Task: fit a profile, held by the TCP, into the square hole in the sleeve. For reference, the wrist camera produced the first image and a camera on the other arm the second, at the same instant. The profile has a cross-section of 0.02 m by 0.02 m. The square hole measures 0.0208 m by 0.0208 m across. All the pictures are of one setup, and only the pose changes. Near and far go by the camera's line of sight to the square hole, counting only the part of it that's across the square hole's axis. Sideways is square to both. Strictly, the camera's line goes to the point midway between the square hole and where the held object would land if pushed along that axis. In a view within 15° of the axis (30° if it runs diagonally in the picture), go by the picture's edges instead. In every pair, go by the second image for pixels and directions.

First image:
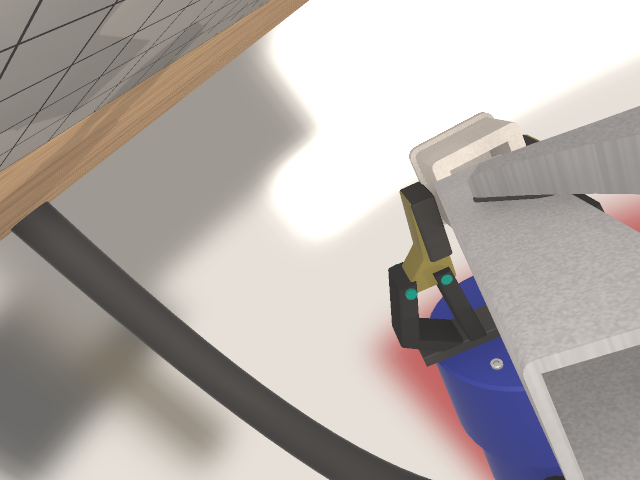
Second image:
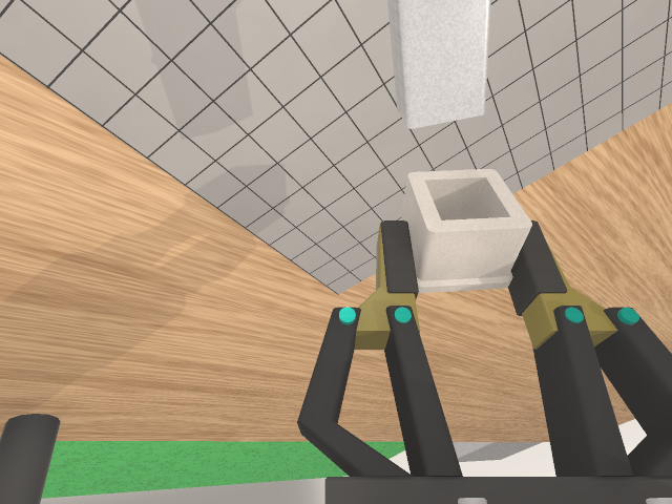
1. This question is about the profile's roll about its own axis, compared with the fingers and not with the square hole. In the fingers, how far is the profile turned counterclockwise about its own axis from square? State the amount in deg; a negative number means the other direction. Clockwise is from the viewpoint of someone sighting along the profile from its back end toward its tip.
0
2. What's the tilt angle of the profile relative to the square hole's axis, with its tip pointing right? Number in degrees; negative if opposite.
12
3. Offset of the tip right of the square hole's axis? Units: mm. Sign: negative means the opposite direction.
-13
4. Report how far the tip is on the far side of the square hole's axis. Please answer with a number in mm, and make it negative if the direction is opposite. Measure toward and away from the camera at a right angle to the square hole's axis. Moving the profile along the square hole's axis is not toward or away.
2
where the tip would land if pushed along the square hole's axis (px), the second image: (423, 185)

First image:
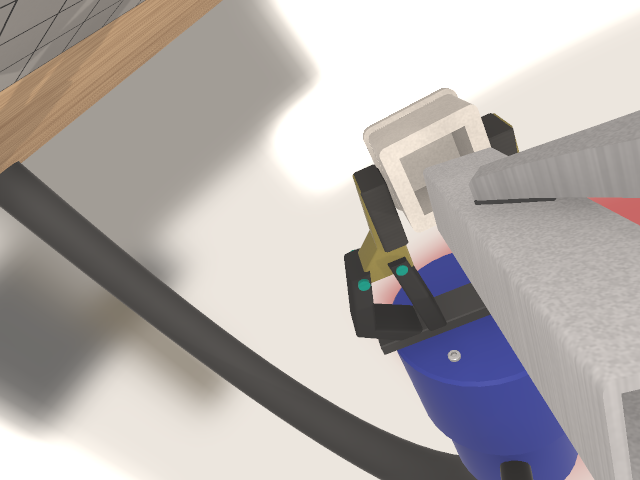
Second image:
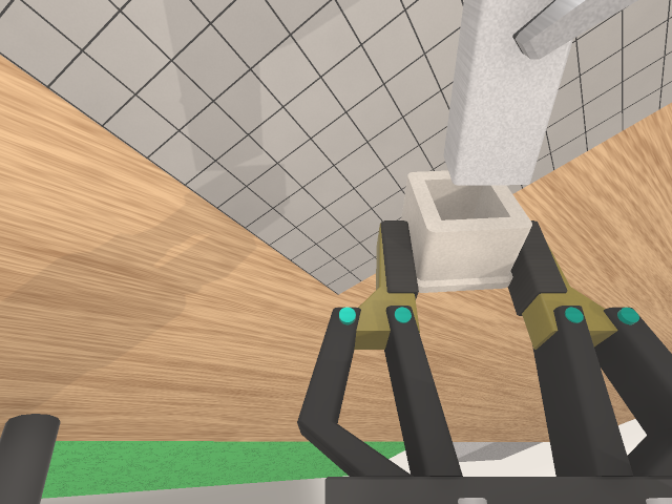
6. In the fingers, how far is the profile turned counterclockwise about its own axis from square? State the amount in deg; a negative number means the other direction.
-8
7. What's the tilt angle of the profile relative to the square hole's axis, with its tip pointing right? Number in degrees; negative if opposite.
5
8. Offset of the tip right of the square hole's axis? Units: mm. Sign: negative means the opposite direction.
3
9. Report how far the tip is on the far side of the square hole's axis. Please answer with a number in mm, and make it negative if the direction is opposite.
-2
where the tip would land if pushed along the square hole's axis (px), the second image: (472, 202)

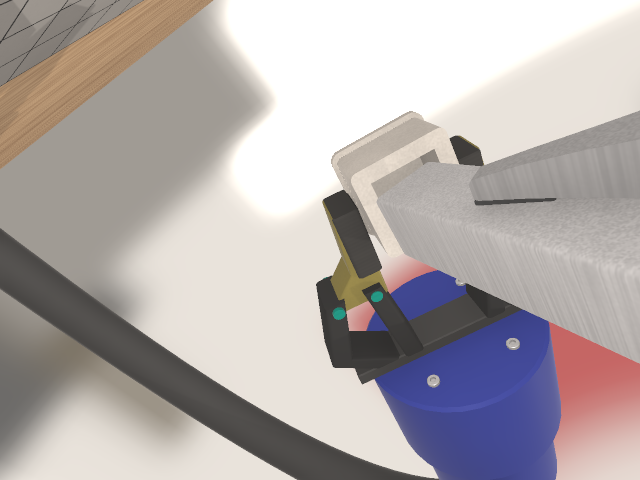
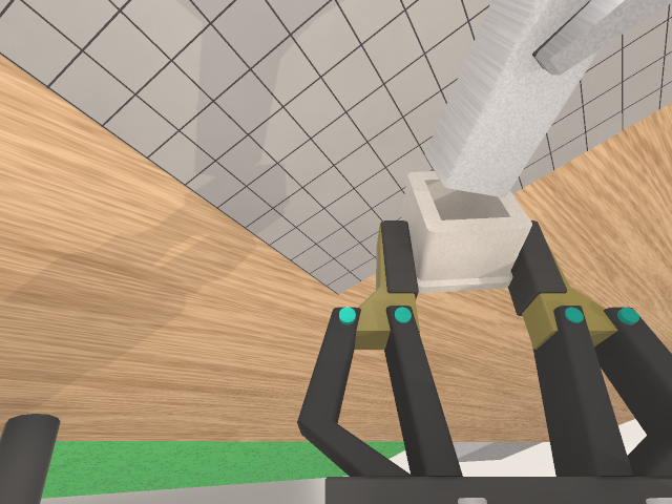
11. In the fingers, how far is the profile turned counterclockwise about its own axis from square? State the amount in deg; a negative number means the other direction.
1
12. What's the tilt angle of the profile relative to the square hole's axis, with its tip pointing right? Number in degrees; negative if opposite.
-12
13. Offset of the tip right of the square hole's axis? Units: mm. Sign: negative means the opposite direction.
-2
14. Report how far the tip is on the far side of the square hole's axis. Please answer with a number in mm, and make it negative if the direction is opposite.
-1
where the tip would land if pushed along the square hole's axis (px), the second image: (457, 197)

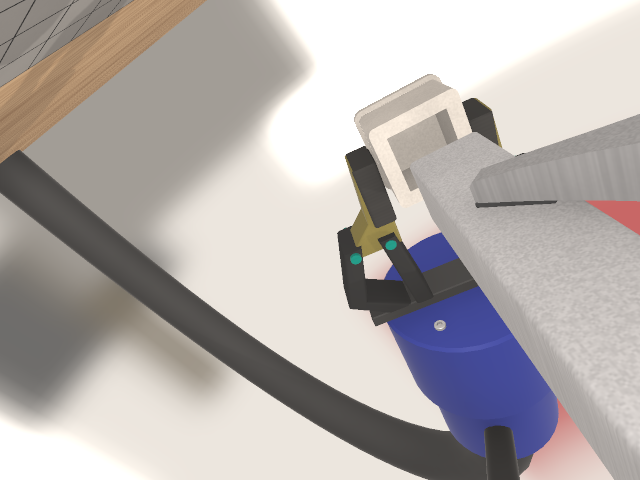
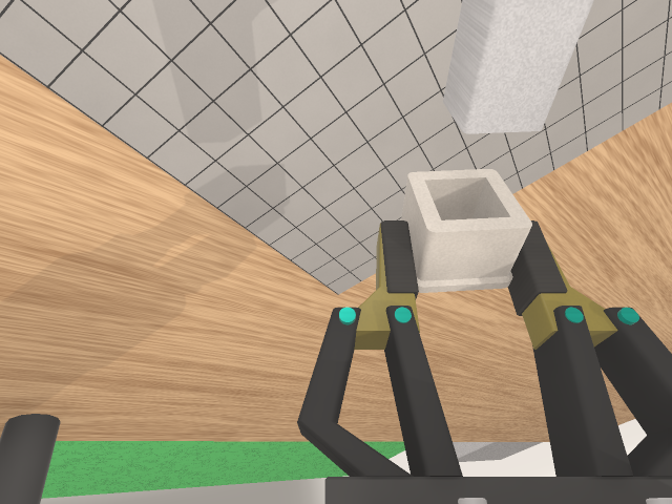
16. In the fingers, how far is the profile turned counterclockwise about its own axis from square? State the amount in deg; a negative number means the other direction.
0
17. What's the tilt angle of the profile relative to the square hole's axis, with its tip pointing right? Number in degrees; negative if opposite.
0
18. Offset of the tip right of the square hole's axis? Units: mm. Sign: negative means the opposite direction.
0
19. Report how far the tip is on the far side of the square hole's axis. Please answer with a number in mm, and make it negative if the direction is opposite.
0
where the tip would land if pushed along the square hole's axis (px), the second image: (465, 197)

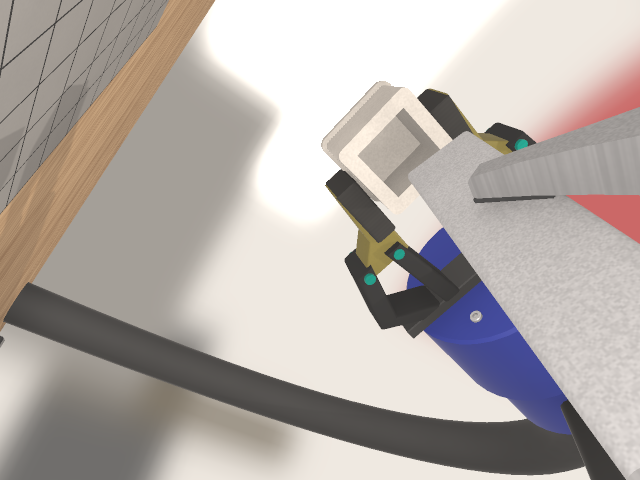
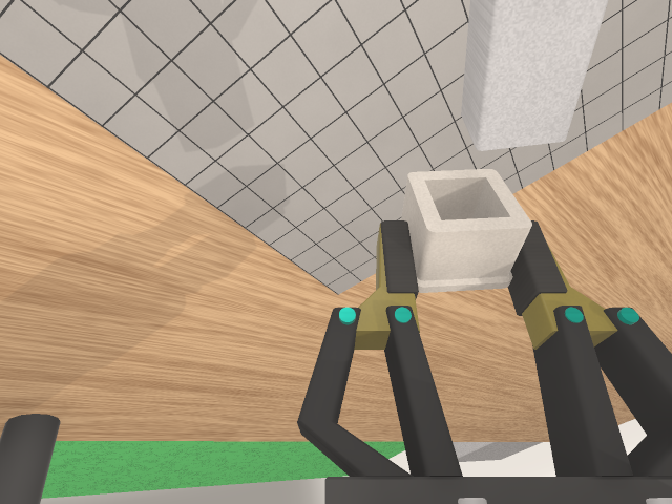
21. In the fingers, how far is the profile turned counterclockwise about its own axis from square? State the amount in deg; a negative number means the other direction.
12
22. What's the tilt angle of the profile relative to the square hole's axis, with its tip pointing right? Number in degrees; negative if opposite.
7
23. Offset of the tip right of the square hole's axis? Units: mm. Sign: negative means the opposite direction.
5
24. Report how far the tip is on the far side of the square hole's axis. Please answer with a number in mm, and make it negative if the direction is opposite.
-5
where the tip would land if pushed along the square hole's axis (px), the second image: (480, 210)
